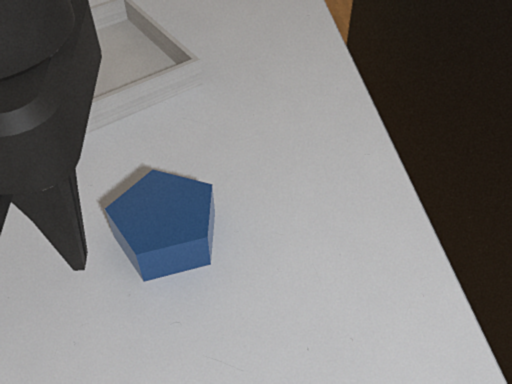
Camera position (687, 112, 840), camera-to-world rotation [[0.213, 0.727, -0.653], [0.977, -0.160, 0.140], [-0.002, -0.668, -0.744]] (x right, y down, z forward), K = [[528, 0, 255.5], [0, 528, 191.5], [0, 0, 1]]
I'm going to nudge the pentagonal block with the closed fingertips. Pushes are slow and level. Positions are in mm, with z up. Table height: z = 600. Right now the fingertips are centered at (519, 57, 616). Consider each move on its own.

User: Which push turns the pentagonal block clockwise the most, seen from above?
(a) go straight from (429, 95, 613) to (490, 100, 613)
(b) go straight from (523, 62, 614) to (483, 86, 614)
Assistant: (b)
